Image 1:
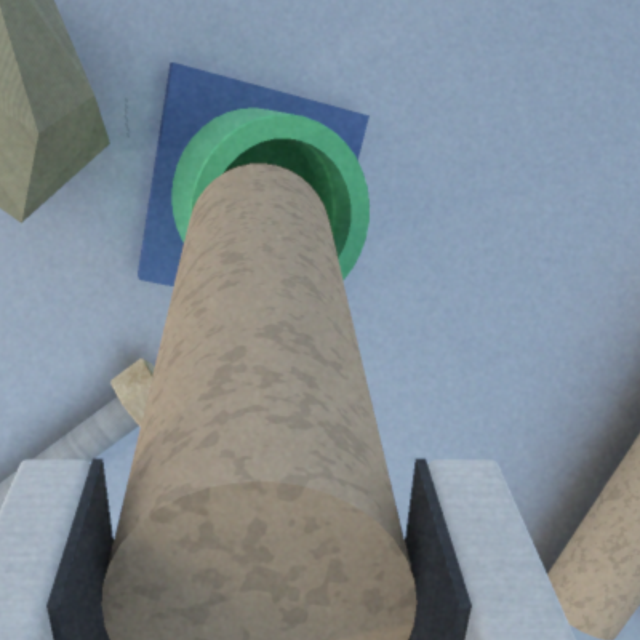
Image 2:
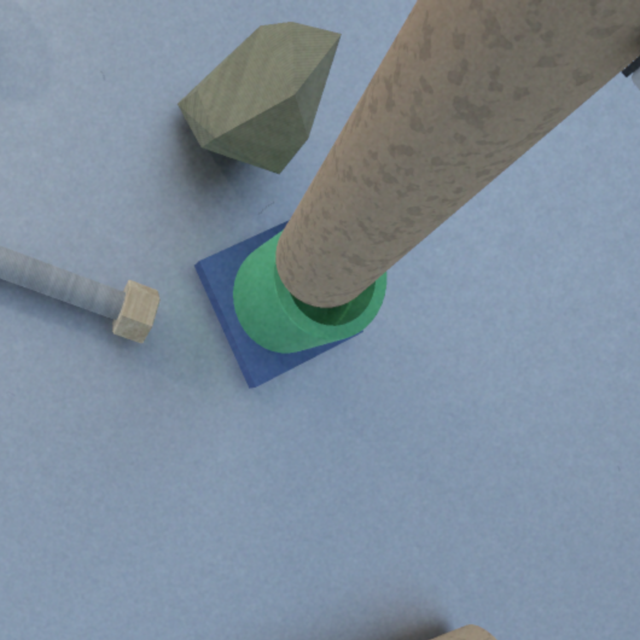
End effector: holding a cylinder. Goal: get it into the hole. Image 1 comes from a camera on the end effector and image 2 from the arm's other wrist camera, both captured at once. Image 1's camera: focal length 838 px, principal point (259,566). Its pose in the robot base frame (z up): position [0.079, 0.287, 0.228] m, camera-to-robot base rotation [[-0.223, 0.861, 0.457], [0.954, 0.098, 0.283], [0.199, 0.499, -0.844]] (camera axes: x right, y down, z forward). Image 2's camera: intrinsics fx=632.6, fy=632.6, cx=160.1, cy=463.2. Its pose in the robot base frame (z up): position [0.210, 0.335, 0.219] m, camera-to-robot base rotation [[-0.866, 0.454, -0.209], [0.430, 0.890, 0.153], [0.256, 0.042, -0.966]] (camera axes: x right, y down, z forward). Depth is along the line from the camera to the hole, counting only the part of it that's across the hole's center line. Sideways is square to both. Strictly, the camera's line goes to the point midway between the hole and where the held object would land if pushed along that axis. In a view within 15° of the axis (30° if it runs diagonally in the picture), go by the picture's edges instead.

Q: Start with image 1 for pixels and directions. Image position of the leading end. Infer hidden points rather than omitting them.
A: (259,241)
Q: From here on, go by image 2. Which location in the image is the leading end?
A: (325,258)
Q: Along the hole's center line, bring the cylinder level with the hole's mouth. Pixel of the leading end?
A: (313,264)
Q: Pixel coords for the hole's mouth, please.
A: (331,275)
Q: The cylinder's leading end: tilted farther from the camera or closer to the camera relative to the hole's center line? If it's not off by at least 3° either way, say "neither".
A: Farther
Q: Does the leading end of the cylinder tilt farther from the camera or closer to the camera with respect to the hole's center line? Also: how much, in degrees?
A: 9° farther
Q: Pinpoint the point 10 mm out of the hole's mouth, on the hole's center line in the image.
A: (349,267)
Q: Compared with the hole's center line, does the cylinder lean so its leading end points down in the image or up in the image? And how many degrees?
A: 10° down
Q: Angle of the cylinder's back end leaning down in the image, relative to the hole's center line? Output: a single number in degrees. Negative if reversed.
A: -10
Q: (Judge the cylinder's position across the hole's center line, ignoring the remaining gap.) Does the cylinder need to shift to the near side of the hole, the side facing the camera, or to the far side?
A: far
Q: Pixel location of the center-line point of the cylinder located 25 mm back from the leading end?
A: (353,223)
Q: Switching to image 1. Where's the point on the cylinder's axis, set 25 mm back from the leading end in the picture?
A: (259,281)
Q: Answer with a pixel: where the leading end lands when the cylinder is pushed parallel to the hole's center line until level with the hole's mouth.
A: (252,235)
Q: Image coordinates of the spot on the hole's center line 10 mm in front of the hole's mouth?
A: (292,226)
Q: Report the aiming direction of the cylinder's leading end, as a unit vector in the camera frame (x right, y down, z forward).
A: [0.00, -0.61, 0.80]
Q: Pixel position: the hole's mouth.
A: (281,219)
